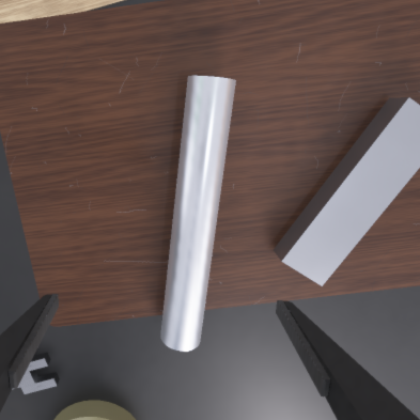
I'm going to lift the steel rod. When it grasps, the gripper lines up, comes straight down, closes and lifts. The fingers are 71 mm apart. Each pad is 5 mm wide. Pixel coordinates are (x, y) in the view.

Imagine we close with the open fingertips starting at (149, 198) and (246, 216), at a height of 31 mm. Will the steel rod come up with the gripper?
No
